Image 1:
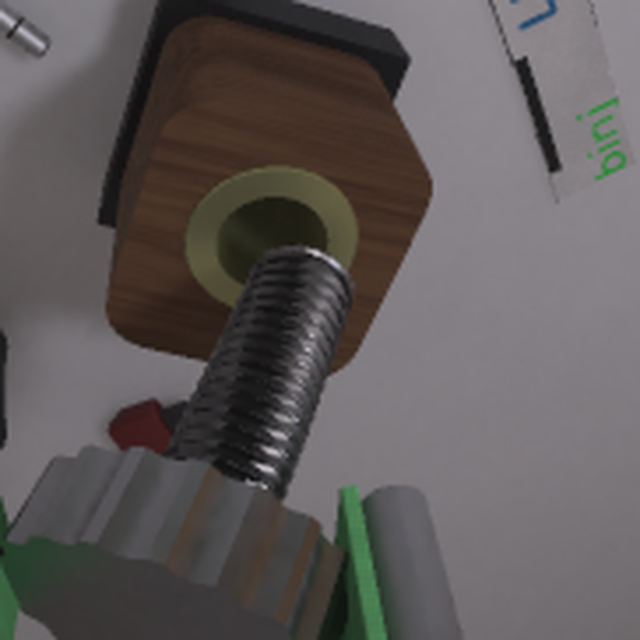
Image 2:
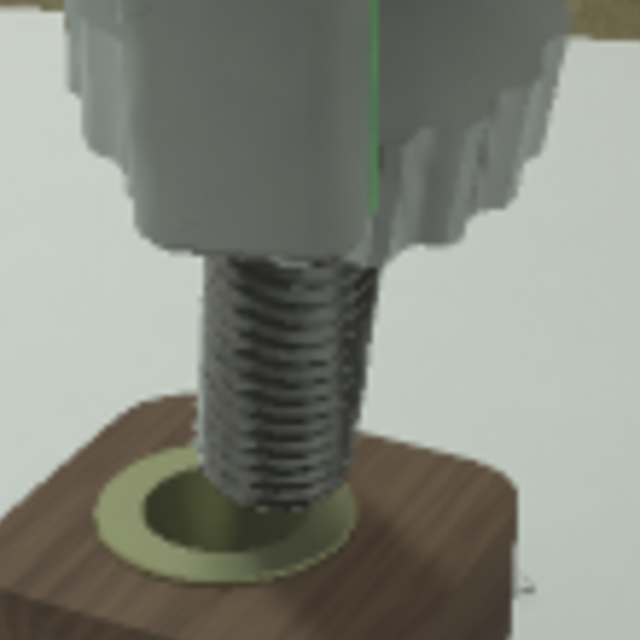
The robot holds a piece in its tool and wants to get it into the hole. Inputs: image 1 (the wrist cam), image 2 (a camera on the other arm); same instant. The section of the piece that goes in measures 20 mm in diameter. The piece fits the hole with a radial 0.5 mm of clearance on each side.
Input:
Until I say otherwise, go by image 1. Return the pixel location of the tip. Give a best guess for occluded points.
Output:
[303, 281]
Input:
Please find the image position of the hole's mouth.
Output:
[272, 245]
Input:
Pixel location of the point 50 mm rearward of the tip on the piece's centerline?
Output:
[213, 501]
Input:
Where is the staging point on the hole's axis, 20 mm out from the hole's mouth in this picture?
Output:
[282, 310]
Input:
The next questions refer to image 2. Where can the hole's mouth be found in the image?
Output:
[226, 507]
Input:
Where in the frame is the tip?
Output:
[274, 452]
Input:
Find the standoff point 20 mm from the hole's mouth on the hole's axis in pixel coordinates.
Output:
[219, 359]
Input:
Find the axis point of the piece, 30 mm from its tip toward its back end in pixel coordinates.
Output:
[291, 284]
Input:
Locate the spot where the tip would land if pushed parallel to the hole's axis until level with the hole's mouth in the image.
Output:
[275, 487]
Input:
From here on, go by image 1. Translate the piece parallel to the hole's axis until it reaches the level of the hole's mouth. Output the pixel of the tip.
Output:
[300, 267]
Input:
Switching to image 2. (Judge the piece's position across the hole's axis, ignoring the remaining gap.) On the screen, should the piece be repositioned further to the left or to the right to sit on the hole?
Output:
It should be repositioned further to the left.
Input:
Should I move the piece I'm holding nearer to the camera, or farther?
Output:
I should move it nearer.
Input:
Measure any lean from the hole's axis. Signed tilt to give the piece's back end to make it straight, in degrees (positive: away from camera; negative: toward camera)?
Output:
+22°
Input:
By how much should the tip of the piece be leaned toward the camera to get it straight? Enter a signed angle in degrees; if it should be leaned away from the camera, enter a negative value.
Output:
22°
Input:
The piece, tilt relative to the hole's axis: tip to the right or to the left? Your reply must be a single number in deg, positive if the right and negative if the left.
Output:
-4
